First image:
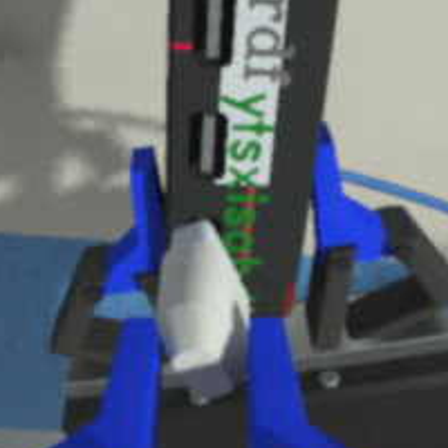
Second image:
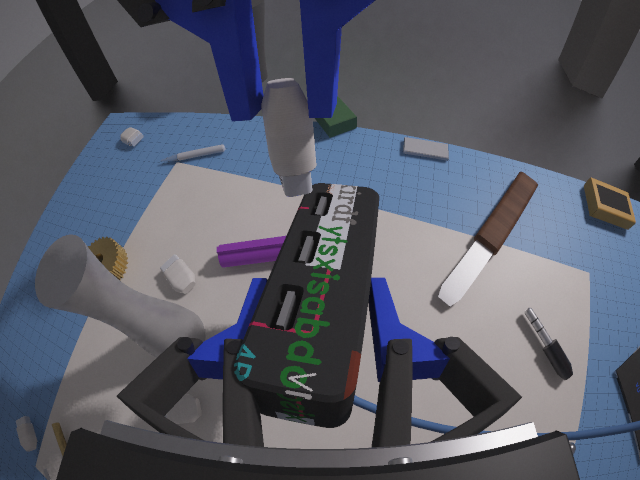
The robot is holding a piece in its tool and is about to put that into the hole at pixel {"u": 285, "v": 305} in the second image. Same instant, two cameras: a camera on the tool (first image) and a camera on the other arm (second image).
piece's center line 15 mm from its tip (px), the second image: (287, 130)

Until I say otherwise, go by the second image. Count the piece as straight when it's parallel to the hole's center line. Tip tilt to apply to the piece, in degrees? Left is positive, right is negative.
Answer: +2.5°

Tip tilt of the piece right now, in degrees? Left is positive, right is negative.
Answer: -2.5°
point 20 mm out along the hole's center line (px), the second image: (277, 254)
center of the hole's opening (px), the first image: (202, 246)
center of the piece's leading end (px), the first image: (207, 257)

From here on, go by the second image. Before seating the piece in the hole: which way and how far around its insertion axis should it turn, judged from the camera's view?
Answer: clockwise 26.0°

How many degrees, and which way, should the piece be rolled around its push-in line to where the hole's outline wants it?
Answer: 26.0° clockwise.
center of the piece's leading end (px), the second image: (294, 181)
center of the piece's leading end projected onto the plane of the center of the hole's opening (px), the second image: (300, 257)

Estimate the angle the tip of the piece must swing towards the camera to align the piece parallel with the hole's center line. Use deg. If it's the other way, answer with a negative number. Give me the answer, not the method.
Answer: -1.0
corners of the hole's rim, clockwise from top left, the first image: (186, 216), (222, 217), (218, 274), (184, 274)

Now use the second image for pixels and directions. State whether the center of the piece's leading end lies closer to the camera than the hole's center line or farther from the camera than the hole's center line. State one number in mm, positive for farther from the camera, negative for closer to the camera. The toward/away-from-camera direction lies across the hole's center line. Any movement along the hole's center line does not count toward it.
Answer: 19.4
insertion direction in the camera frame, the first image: [-0.02, -0.63, 0.78]
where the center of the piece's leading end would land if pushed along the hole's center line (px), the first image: (204, 169)
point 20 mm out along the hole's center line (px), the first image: (204, 308)

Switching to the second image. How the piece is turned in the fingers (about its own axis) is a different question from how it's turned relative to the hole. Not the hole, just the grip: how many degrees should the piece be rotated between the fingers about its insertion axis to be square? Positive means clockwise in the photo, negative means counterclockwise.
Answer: 23.2°

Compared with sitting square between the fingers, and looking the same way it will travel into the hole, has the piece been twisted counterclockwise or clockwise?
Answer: counterclockwise
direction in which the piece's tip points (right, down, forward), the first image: [0.03, -0.62, 0.78]

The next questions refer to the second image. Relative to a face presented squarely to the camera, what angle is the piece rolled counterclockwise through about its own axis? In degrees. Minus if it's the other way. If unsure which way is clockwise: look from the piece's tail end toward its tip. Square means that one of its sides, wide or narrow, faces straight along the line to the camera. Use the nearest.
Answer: 7.3

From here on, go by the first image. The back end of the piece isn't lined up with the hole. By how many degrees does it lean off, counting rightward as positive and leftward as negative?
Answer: -2.7°

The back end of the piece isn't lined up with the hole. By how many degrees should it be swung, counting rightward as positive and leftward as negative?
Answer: +2.7°

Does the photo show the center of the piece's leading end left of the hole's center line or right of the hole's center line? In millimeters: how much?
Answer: 0.8 mm right

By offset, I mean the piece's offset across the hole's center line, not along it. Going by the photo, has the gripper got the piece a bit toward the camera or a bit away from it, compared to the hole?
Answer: A bit toward the camera, 20.4 mm.

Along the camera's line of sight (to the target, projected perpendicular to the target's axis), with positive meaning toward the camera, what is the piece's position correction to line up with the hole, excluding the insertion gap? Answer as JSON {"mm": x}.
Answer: {"mm": -20.4}
